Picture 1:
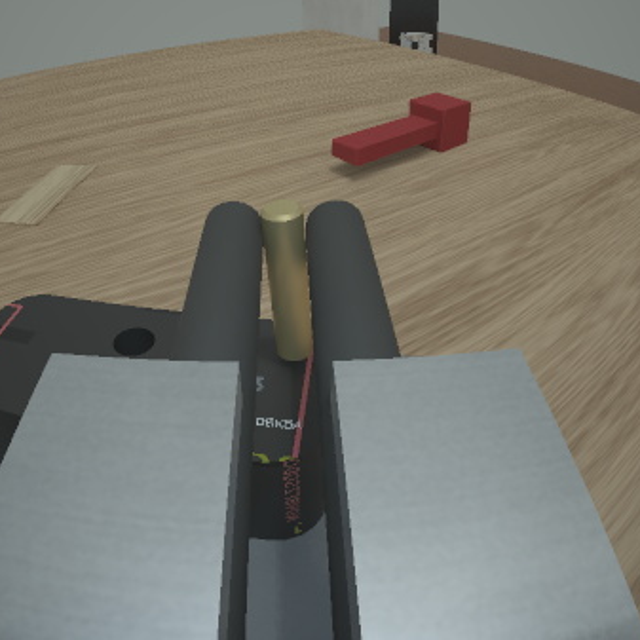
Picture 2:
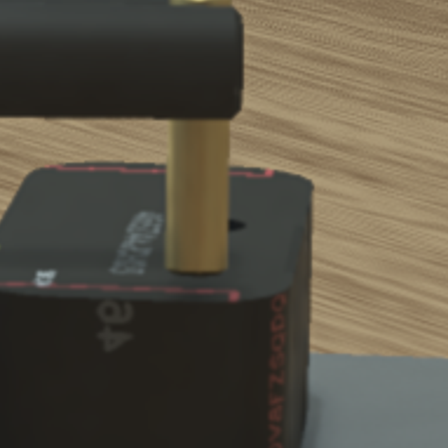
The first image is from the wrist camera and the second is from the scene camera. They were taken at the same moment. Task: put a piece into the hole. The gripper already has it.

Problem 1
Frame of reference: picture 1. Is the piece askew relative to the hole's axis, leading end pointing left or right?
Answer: Right

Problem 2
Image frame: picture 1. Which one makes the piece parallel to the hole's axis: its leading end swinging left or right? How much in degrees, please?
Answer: Left, 3°

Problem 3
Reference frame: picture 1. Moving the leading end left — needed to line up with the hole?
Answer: Yes

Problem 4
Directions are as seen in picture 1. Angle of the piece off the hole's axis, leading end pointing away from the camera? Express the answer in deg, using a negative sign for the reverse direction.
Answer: -1

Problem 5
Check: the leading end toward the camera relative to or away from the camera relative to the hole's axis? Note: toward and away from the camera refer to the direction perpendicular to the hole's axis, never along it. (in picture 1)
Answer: Toward

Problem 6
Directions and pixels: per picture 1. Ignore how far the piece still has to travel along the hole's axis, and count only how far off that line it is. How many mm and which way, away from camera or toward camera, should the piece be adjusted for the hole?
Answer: 11.2 mm away from the camera.
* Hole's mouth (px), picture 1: (134, 341)
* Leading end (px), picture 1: (295, 351)
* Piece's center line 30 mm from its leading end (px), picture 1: (282, 225)
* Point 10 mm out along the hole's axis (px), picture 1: (125, 306)
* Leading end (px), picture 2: (196, 272)
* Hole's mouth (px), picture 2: (209, 224)
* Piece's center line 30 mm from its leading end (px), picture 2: (200, 20)
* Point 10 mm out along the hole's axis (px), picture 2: (210, 147)
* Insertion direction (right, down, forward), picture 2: [-0.03, 0.96, 0.28]
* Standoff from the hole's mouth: 0.15 cm
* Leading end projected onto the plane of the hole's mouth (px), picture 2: (195, 285)
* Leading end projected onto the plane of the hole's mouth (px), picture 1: (295, 356)
